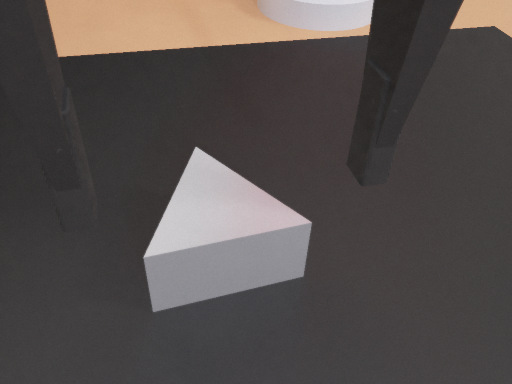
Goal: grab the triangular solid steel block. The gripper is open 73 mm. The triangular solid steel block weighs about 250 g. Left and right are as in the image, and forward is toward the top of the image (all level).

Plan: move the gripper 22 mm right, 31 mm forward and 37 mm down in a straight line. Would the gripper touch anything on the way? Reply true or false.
true
